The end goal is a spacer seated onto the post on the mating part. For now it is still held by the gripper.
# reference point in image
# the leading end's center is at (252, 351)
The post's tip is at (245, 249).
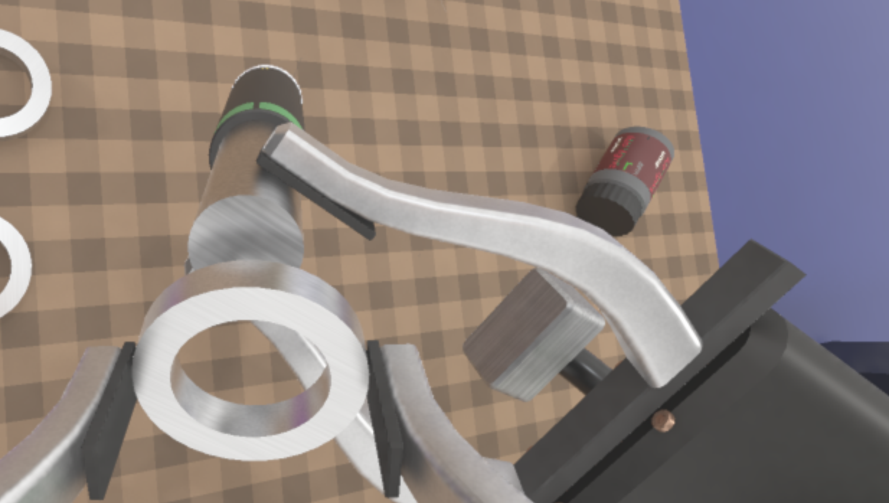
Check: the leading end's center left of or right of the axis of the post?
right
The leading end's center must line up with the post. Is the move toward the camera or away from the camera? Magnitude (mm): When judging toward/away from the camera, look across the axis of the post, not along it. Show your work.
Leading end at (252, 351), post at (245, 249)
Gap along the axis ≈ 4.6 mm
Pushed straight on, it lands at (253, 339)
Its miss has a component of 88.3 px away from the camera
Scale that way ≈ 4.31 px/mm
Offset = 88.3 / 4.31 = 20.5 mm
Answer: toward, 20.5 mm
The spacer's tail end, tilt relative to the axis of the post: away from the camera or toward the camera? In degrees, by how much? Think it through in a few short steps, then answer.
If it were straight, the spacer would be seen about 33° from end-on
It's seen about 42° from end-on
Its tail end leans 42 - 33 = 9° away from the camera, so its leading end points toward the camera
Answer: away, 9°
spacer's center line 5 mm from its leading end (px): (251, 368)
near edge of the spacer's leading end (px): (263, 259)
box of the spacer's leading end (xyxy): [140, 259, 364, 428]
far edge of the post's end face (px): (240, 300)
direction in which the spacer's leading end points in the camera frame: [0.00, -0.54, 0.84]
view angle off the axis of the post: 25°
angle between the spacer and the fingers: 9°
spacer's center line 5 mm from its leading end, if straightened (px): (251, 365)
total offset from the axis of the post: 20.8 mm
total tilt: 9°
